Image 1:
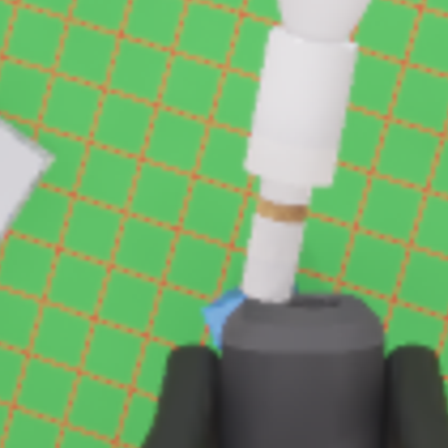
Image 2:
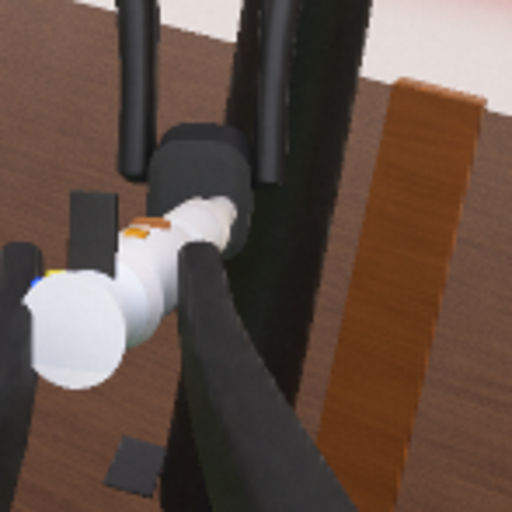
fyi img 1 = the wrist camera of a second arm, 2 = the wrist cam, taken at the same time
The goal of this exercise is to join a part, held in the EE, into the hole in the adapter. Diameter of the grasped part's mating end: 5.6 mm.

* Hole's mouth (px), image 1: (313, 302)
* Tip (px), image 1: (265, 293)
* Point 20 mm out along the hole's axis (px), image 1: (313, 125)
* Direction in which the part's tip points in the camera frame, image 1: [-0.18, 0.97, 0.13]
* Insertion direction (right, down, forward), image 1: [0.00, 1.00, 0.05]
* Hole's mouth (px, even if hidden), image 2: (190, 221)
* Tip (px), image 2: (220, 212)
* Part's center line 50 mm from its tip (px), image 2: (129, 284)
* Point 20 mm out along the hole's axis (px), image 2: (179, 259)
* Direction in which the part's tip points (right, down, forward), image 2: [0.33, -0.01, 0.94]
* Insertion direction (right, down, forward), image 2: [0.15, -0.09, 0.98]
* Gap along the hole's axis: 1 mm
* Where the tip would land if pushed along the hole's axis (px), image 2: (221, 210)
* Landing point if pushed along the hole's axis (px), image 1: (265, 306)

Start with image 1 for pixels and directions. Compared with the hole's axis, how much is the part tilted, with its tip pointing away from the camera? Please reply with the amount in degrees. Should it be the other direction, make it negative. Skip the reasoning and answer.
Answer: 4.8

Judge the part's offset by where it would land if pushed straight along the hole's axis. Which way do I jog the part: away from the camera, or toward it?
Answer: away

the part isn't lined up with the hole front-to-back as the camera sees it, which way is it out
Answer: forward, toward the camera

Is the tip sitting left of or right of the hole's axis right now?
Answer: Left

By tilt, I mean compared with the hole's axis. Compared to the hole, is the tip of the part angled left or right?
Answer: Left.

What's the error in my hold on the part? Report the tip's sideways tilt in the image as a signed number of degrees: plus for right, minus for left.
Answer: -10.6°
